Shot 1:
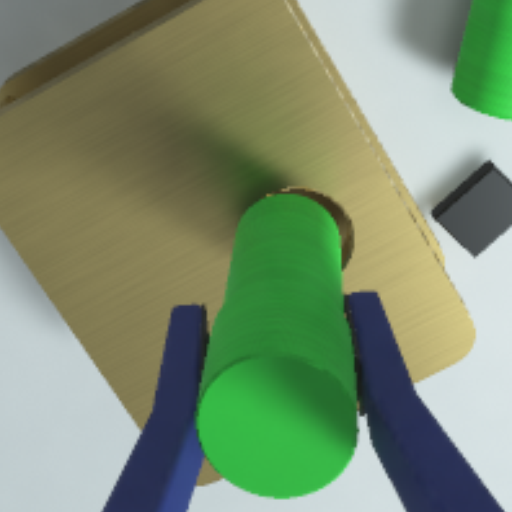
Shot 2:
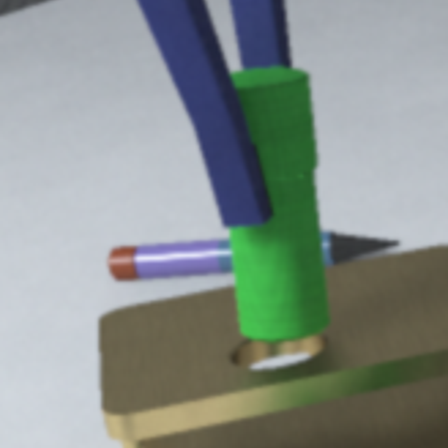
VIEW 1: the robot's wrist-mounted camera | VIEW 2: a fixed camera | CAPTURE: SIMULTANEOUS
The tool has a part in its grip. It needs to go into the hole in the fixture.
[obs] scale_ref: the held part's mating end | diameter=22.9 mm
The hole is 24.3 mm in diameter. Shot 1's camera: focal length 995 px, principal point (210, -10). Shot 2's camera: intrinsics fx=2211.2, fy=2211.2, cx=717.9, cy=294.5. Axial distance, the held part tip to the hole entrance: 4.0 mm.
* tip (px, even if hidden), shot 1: (287, 240)
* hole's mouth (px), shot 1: (297, 240)
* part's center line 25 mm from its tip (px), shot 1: (284, 296)
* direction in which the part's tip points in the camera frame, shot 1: [0.10, -0.19, 0.98]
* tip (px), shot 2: (286, 330)
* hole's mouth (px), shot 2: (278, 348)
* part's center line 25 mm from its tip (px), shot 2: (275, 237)
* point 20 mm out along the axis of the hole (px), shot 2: (263, 276)
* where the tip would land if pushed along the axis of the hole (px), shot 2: (289, 344)
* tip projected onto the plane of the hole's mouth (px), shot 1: (286, 232)
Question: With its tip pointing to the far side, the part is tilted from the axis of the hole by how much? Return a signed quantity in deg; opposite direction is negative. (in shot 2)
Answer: -3
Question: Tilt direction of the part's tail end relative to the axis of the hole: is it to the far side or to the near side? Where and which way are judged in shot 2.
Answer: far side
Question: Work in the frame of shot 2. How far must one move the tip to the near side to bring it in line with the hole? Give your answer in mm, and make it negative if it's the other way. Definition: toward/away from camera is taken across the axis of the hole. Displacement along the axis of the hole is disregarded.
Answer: 1.2
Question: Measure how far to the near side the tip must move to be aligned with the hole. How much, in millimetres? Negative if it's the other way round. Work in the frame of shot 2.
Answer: 1.2
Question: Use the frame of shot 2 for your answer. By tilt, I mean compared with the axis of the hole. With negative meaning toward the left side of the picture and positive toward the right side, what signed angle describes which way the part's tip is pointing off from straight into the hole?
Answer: -5°
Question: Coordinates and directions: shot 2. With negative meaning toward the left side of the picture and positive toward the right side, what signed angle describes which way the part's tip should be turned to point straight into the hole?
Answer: +5°
